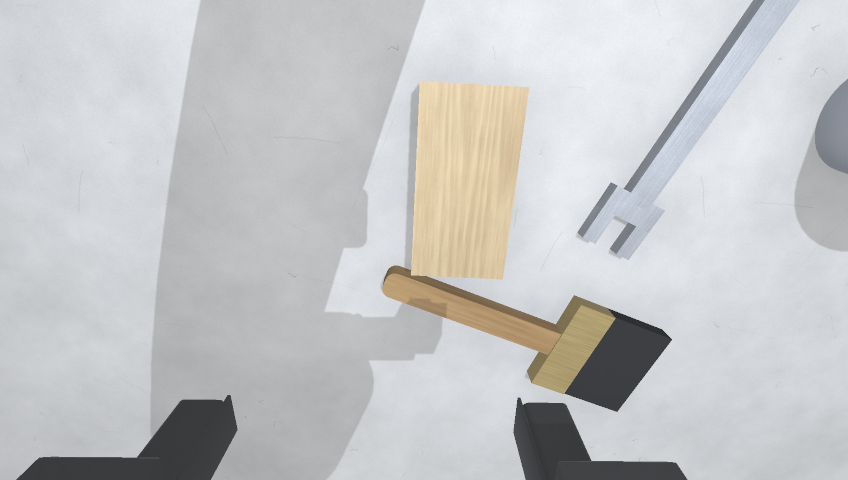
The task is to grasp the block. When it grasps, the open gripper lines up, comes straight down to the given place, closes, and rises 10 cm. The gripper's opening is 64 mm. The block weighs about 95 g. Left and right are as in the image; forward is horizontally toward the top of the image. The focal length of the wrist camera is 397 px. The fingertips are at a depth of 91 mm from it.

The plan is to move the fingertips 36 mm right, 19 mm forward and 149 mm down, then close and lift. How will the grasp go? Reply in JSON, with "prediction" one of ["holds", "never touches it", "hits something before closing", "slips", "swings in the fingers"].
{"prediction": "holds"}

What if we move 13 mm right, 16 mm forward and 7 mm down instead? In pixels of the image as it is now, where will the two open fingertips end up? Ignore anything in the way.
(291, 334) and (570, 336)

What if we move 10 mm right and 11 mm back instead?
(283, 448) and (551, 450)

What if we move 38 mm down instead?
(287, 320) and (489, 322)

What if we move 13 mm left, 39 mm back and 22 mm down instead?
(246, 456) and (449, 457)
